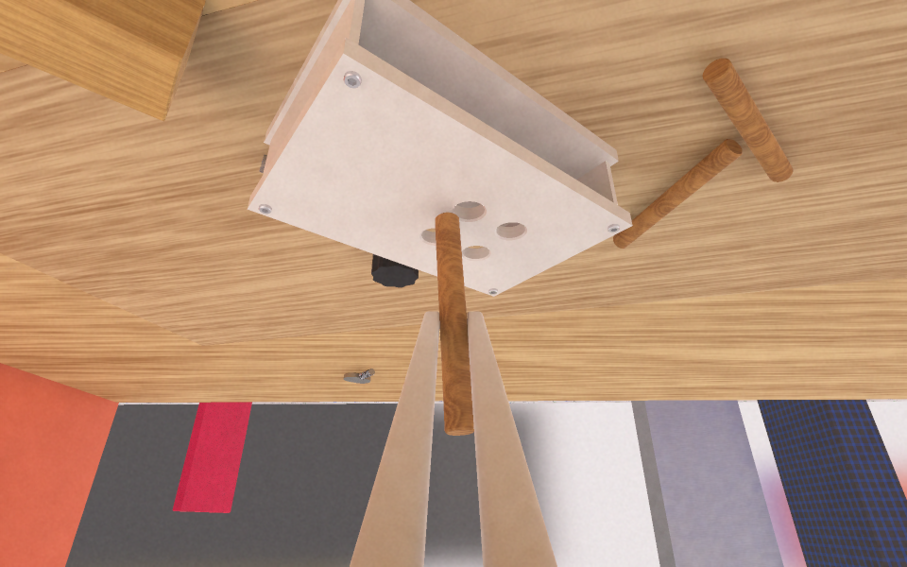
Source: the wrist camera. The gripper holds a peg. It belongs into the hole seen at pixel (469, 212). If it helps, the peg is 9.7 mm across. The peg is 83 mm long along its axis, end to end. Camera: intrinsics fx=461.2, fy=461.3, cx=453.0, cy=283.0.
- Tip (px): (446, 218)
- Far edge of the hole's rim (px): (468, 221)
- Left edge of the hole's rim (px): (453, 212)
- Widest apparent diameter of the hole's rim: 31 px
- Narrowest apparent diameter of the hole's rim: 18 px
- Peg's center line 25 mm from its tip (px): (450, 273)
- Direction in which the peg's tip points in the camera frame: [-0.06, -0.88, 0.48]
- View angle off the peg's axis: 53.3 degrees
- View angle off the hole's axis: 54.0 degrees
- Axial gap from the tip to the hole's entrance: 3 mm
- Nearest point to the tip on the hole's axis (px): (469, 218)
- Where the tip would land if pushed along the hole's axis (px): (446, 212)
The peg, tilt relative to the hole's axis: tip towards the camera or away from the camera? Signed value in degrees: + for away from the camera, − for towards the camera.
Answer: +1.5
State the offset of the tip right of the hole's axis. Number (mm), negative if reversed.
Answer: -9
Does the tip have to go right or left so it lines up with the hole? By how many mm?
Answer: 9 mm right
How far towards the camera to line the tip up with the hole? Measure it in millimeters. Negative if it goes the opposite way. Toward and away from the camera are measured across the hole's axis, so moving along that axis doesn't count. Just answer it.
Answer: 0
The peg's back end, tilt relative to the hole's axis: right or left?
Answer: Right
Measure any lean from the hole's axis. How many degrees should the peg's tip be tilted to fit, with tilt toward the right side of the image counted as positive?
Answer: 3.3°
